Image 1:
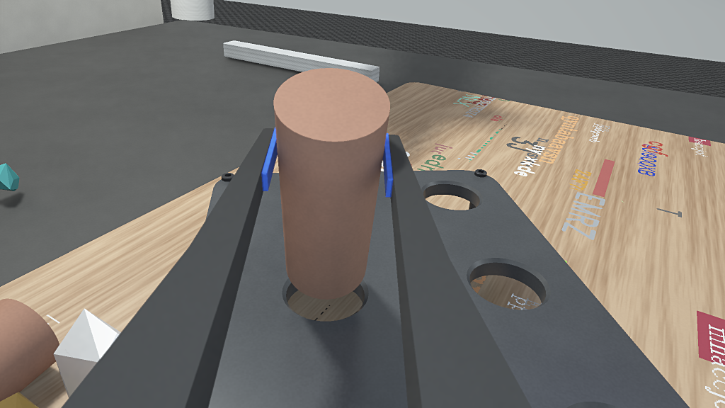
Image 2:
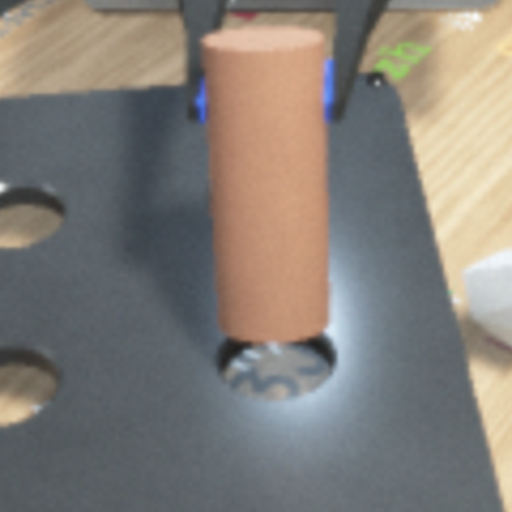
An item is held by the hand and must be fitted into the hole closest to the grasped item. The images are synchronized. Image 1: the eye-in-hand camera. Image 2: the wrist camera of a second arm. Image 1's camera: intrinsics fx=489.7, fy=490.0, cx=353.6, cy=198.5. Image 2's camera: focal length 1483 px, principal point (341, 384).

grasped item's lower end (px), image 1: (326, 263)
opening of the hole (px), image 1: (325, 290)
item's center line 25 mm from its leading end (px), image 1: (328, 211)
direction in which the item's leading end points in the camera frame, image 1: [-0.06, 0.65, 0.75]
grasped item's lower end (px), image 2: (274, 322)
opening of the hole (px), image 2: (276, 357)
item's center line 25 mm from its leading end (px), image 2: (270, 211)
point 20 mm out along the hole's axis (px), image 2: (272, 289)
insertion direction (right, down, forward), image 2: [0.01, 0.72, 0.69]
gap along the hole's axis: 11 mm
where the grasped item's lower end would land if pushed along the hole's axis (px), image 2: (276, 357)
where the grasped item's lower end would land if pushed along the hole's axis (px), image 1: (325, 291)
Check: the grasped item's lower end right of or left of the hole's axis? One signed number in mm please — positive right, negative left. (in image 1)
0
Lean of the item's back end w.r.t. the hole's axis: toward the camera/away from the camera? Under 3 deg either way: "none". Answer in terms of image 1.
toward
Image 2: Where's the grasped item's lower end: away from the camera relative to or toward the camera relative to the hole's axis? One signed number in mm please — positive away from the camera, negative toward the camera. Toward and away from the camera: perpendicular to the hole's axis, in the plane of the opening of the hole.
0
